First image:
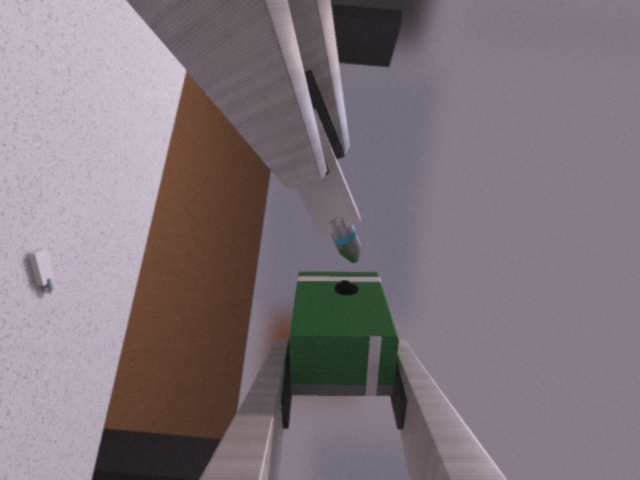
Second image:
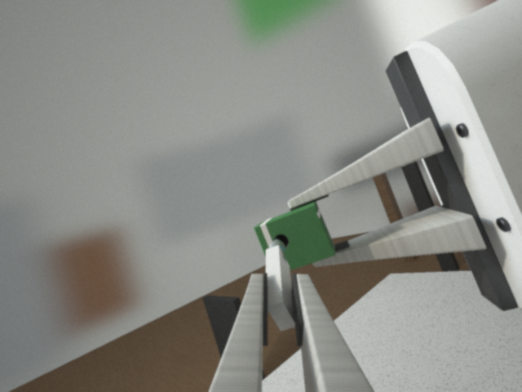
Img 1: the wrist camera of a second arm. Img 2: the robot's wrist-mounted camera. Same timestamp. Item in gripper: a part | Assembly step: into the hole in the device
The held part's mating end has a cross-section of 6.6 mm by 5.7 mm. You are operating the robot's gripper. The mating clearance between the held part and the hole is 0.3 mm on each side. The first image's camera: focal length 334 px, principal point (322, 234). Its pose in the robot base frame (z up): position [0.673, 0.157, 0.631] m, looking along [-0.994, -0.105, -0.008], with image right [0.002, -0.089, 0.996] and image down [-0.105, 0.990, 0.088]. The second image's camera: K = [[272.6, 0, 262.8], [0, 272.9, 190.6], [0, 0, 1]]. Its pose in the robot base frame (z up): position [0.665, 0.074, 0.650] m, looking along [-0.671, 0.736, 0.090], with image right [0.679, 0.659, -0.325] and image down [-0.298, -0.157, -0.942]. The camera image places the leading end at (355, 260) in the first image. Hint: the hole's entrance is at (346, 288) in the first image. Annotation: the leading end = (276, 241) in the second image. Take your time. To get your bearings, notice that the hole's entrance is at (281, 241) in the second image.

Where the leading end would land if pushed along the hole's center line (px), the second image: (280, 237)
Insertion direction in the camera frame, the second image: [0.23, -0.06, 0.97]
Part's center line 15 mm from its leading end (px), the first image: (331, 207)
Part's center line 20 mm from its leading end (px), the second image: (279, 277)
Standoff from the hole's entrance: 8.3 mm
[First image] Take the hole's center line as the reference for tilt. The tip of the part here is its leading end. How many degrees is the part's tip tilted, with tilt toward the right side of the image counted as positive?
23°
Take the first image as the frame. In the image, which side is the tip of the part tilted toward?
Right
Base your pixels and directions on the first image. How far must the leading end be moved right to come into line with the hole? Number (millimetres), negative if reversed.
-1.9
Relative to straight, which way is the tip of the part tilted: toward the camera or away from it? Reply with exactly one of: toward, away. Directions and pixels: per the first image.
away
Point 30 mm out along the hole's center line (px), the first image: (351, 171)
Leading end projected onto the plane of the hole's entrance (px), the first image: (353, 289)
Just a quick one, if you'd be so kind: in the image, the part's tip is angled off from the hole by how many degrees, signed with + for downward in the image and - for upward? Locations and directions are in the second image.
-20°
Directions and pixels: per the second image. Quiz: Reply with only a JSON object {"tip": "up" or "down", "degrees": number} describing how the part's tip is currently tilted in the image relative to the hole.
{"tip": "up", "degrees": 20}
